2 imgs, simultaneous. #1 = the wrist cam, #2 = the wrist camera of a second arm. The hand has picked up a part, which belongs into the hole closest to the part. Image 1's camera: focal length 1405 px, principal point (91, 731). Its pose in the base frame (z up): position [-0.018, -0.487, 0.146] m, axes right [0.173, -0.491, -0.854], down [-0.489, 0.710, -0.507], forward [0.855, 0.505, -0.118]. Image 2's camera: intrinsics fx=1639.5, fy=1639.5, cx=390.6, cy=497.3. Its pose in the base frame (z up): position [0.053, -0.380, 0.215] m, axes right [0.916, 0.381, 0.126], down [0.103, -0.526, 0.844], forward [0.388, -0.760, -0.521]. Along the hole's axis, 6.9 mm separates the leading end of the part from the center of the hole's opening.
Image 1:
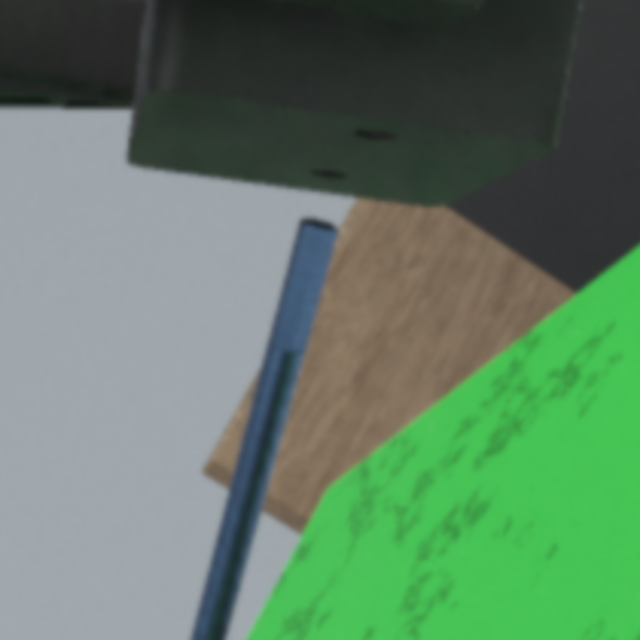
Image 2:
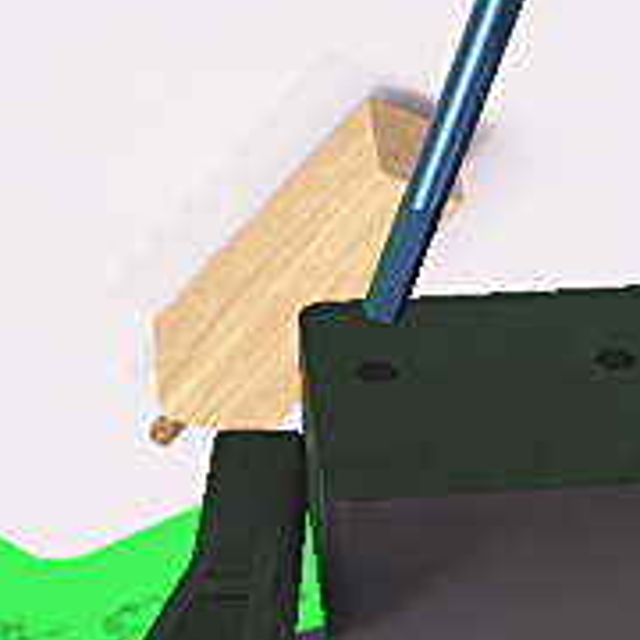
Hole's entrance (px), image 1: (375, 135)
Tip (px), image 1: (319, 222)
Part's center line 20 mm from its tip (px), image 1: (256, 459)
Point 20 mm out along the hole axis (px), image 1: (334, 396)
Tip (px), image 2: (381, 314)
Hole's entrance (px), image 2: (376, 372)
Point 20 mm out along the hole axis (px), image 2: (375, 136)
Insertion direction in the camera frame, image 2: [0.00, 0.83, 0.56]
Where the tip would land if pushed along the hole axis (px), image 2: (381, 392)
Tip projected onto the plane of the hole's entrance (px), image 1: (334, 129)

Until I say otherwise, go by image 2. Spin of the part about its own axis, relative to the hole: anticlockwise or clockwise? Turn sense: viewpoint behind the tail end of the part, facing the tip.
Clockwise

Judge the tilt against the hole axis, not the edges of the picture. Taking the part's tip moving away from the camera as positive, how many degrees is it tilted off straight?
2°

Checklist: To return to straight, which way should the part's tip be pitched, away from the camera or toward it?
The tip should be pitched 2° toward the camera.

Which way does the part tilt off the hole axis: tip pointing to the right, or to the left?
Left

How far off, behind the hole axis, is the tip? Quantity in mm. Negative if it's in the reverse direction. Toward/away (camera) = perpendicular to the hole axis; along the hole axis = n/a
-3

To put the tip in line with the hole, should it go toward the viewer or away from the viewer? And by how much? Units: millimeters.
3 mm away

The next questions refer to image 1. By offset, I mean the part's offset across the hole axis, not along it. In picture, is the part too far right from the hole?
No
